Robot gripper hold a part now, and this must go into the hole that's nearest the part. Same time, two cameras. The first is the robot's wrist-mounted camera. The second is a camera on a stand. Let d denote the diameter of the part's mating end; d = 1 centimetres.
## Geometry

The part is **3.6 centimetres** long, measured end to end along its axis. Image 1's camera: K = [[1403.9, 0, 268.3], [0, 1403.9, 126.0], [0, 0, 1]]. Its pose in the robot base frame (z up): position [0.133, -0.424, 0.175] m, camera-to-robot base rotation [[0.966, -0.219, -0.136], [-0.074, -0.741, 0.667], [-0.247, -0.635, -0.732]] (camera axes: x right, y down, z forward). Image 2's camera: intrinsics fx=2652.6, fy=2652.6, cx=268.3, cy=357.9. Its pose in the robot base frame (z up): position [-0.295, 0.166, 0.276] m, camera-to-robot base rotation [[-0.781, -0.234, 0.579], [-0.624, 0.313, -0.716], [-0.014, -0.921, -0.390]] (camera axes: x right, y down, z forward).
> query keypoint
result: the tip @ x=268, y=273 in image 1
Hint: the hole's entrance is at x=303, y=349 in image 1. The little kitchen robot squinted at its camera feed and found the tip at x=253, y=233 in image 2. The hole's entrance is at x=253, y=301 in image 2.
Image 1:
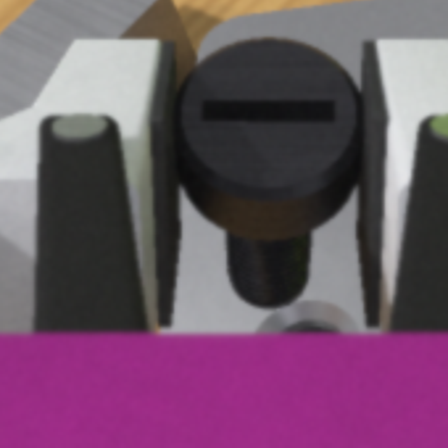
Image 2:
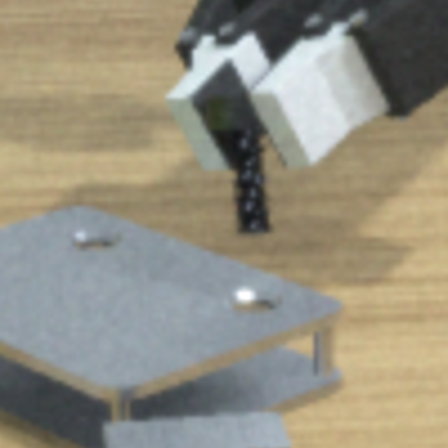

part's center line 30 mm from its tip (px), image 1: x=268, y=144
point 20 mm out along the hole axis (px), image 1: x=265, y=262
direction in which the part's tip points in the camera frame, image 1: [0.00, 0.52, 0.85]
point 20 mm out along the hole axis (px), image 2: x=252, y=228
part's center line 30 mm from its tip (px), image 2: x=244, y=115
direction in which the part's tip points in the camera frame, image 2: [0.08, 0.99, 0.11]
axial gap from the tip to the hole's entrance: 18.4 mm
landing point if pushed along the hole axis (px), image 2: x=255, y=300
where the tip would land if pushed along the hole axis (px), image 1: x=304, y=353
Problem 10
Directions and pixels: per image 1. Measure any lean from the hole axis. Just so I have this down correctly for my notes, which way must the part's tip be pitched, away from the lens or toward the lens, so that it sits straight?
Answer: Toward
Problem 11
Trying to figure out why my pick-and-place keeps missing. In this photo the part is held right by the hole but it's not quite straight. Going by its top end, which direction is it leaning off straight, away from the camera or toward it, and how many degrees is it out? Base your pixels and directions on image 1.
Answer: Toward the camera, 14°
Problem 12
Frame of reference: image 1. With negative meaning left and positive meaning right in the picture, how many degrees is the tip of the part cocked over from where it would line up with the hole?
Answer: -10°
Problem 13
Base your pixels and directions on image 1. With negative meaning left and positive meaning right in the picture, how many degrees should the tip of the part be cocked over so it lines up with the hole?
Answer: 10°
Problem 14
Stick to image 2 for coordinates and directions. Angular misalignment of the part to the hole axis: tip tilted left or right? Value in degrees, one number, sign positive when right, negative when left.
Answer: 4
